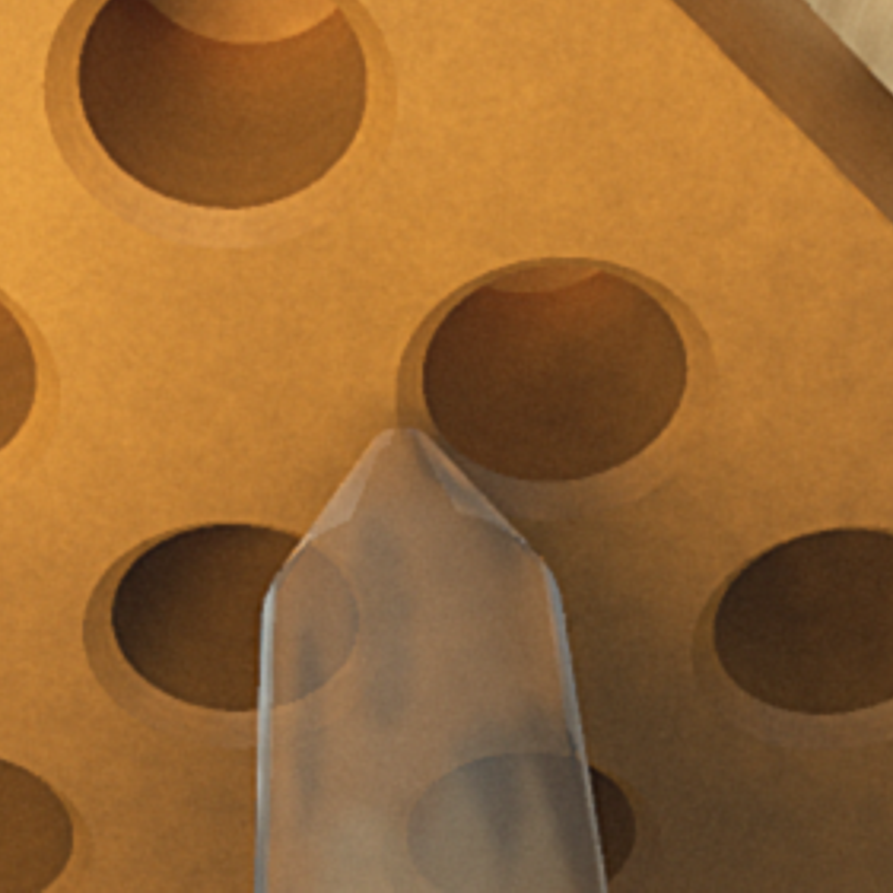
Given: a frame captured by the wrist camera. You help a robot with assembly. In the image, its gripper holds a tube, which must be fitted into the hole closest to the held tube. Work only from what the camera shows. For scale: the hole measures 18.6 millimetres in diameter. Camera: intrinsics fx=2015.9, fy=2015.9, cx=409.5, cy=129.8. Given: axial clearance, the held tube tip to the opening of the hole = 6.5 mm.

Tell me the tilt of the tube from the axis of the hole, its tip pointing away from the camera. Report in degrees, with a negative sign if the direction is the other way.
-1
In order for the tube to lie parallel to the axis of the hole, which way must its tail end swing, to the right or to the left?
Left
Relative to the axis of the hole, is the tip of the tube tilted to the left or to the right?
Left
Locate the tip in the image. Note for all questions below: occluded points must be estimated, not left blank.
[401, 453]
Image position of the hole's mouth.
[556, 393]
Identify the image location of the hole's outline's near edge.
[550, 281]
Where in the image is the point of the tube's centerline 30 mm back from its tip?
[424, 809]
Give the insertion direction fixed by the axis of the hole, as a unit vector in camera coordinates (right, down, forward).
[-0.02, -0.48, 0.88]
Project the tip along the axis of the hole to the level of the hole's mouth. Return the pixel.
[400, 395]
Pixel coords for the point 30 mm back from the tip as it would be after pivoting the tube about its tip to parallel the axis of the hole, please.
[409, 805]
